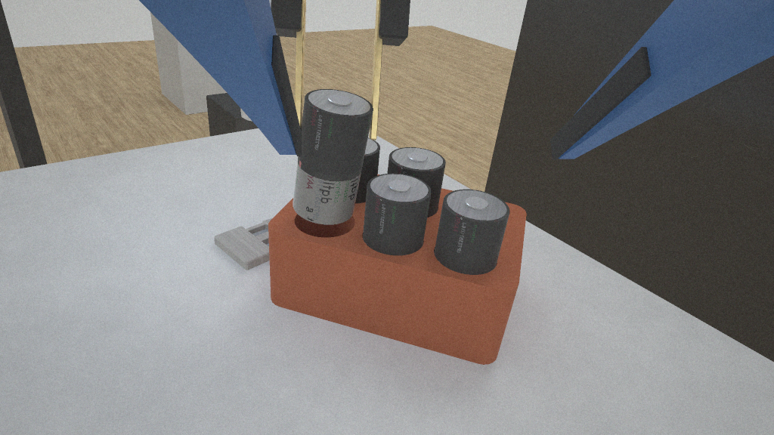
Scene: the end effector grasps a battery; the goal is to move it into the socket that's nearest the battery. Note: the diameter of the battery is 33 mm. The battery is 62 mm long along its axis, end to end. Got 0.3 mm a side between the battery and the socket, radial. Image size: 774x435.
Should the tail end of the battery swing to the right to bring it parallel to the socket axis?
No

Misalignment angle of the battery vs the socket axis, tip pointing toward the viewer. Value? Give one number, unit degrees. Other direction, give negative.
-3.0

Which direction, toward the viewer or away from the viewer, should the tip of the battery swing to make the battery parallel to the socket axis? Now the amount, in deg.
3.0 degrees toward

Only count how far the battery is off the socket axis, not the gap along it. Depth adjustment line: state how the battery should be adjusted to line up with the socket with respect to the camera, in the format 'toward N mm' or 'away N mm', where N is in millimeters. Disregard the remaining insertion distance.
away 2.3 mm

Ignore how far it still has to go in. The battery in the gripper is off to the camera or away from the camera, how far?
To the camera, 2.3 mm.

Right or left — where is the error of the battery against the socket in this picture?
Left

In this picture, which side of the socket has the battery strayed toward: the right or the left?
It has strayed toward the left.

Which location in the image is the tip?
(323, 207)

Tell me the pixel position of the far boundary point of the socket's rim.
(325, 205)

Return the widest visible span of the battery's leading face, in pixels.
61

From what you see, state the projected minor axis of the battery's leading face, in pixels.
33

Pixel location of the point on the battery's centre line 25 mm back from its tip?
(329, 167)

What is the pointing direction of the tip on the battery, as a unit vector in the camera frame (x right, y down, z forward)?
[-0.20, 0.82, 0.54]

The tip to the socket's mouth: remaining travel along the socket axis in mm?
10.0 mm

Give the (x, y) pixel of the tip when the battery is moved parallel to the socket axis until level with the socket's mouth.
(322, 222)

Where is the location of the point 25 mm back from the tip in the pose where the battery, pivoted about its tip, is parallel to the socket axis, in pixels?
(324, 165)
